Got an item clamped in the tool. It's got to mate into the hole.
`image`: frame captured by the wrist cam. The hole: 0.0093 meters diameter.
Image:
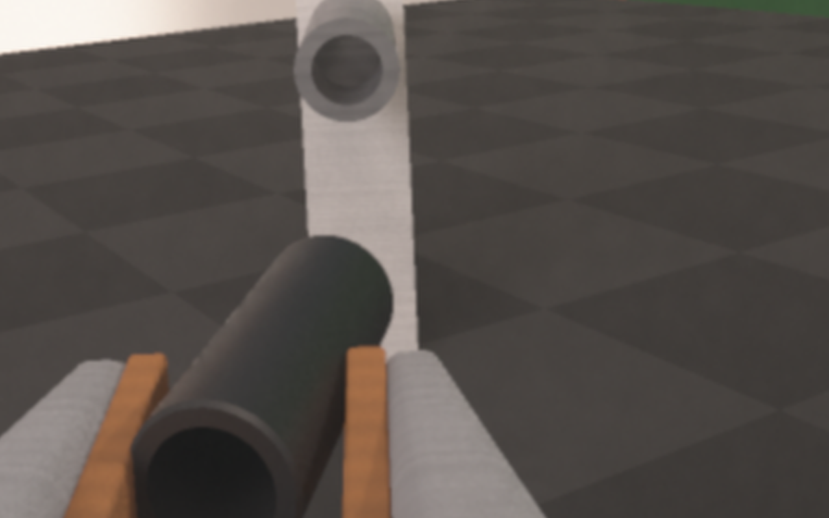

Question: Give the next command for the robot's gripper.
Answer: Swing the item's rear end 11° to the right, pivoting on its tip. Move the item 3.4 mm toward the top of the picture. Then guide it straight in.
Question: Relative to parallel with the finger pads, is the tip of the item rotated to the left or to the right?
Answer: right
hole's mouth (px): (346, 70)
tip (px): (329, 298)
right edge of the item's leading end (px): (394, 303)
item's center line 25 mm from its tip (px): (217, 479)
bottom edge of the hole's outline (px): (346, 105)
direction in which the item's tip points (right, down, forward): [0.23, -0.14, 0.96]
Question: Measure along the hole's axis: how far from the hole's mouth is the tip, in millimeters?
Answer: Can't tell exactly when looking along the axis: probably 69 to 86 mm. A side view would settle it.
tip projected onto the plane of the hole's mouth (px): (347, 95)
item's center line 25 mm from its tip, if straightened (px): (312, 480)
